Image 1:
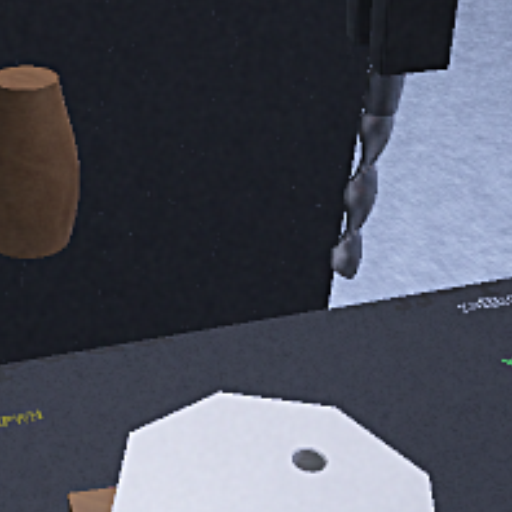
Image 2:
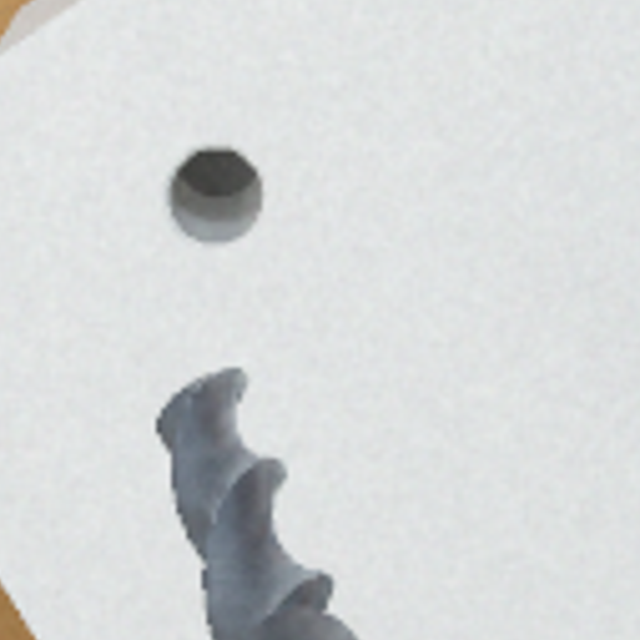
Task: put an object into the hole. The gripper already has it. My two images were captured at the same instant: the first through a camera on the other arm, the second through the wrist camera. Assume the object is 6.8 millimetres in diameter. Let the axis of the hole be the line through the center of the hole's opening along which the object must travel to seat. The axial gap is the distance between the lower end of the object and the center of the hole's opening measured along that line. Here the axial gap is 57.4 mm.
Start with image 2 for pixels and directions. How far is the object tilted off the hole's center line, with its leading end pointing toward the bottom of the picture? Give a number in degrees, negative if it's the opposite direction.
0
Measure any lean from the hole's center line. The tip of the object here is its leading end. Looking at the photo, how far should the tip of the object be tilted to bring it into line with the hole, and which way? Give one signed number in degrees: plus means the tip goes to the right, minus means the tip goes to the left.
7°
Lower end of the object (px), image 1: (342, 271)
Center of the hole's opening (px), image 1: (308, 459)
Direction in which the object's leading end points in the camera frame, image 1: [0.02, 0.78, 0.63]
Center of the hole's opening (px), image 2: (216, 197)
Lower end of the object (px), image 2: (202, 402)
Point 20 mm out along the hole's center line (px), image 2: (212, 255)
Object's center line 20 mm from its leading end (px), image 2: (240, 514)
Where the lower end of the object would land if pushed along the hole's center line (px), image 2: (216, 197)
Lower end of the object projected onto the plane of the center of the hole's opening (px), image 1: (308, 459)
